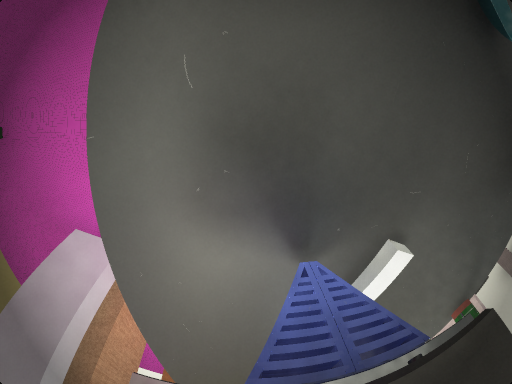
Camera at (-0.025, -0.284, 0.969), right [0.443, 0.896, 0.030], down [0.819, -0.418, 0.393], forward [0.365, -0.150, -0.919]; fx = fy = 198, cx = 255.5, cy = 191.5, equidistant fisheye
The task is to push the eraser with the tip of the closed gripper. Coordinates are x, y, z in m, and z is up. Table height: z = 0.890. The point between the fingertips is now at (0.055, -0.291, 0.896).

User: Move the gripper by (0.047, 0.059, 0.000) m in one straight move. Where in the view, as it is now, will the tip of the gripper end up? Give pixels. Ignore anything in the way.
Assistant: (400, 269)

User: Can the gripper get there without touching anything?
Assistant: No.

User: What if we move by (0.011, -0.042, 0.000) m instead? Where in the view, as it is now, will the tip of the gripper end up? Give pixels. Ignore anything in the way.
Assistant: (246, 302)
